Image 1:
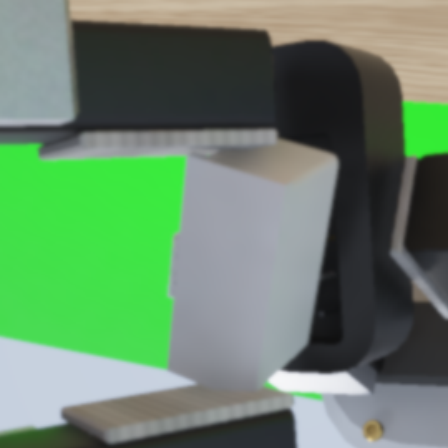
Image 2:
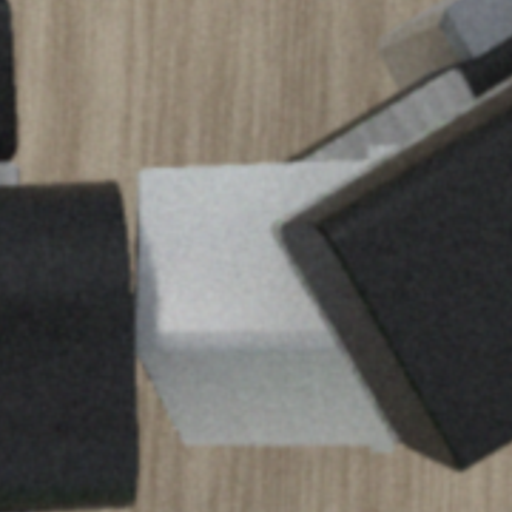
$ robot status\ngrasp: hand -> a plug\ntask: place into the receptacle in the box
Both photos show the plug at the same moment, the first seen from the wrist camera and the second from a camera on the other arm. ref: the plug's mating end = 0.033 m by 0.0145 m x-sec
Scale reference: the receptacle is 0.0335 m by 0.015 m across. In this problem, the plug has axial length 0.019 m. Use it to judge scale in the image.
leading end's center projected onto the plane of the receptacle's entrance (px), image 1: (295, 241)
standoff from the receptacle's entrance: 4.7 mm
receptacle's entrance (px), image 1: (296, 241)
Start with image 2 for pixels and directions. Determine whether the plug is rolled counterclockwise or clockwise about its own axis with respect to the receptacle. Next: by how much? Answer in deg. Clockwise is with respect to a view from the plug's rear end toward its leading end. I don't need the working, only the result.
clockwise, 20.5°
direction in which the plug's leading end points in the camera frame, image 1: [0.46, -0.36, 0.81]
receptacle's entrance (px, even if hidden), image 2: (106, 324)
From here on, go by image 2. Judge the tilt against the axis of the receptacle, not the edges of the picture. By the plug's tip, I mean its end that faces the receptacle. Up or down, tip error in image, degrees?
Up 2.1°
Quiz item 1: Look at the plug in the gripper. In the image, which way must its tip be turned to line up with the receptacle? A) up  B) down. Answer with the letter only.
B
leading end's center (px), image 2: (163, 320)
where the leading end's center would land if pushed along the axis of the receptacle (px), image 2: (106, 323)
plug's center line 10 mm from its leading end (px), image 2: (284, 318)
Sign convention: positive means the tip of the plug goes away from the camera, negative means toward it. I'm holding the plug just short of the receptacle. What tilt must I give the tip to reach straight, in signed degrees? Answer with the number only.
-14.5
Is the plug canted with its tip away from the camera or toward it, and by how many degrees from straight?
Tip away from the camera, 14.5°
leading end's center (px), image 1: (281, 243)
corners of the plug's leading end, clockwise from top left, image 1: (253, 130), (340, 155), (307, 348), (229, 319)
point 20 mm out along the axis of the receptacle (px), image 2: (344, 311)
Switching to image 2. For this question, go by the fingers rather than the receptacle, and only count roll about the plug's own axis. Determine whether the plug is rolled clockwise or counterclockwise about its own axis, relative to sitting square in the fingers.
clockwise
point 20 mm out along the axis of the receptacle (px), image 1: (228, 250)
